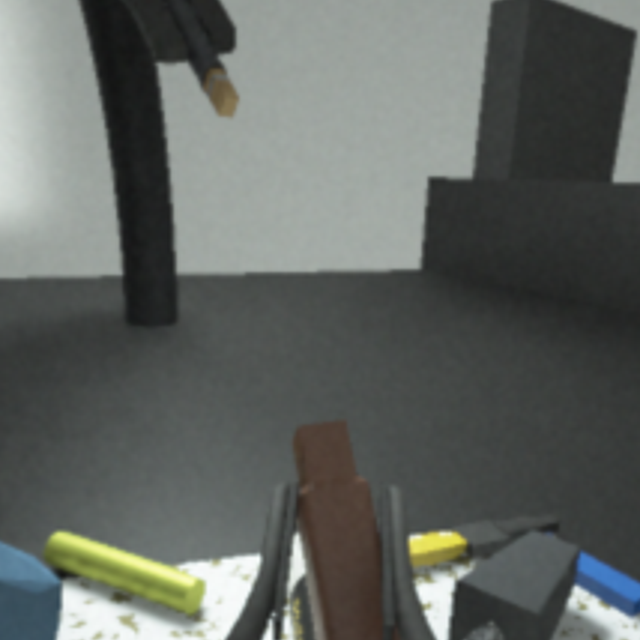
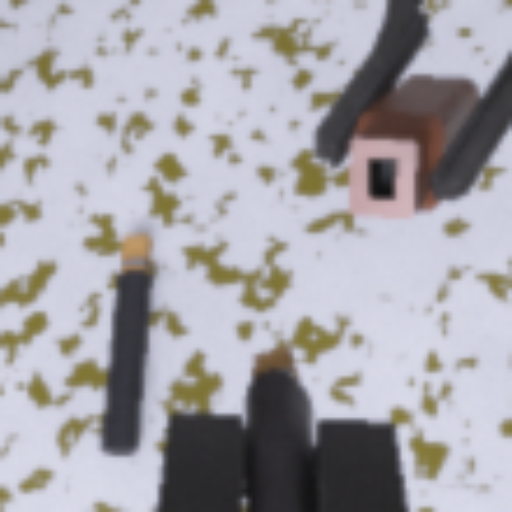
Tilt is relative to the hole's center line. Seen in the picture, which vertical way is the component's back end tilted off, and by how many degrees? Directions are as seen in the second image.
Down, 4°
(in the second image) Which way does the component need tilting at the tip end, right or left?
Right
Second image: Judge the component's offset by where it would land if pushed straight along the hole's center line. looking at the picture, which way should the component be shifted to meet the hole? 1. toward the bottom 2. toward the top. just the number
2
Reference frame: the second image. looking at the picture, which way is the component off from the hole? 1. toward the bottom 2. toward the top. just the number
1
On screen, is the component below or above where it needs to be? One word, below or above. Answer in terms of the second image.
below
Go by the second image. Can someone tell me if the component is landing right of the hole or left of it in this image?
It's landing right of it.
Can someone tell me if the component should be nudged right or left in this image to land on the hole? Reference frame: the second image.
It should be nudged left.
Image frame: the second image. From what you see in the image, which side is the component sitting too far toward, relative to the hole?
The right
